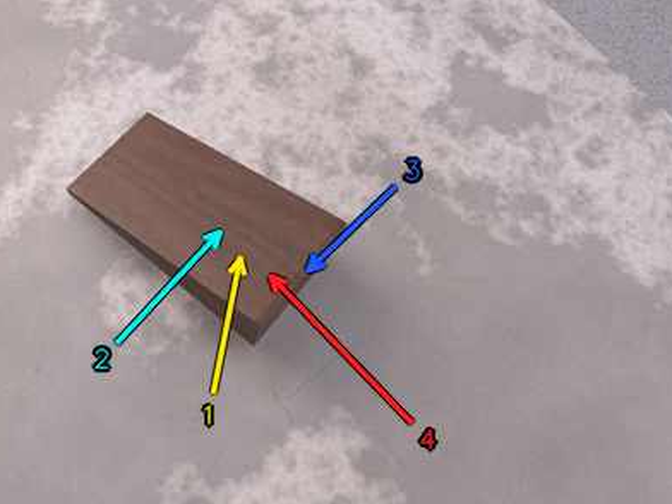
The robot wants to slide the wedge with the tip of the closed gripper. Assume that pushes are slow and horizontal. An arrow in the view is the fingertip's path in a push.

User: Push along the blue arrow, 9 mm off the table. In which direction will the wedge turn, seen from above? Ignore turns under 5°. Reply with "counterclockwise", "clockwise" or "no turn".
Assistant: clockwise
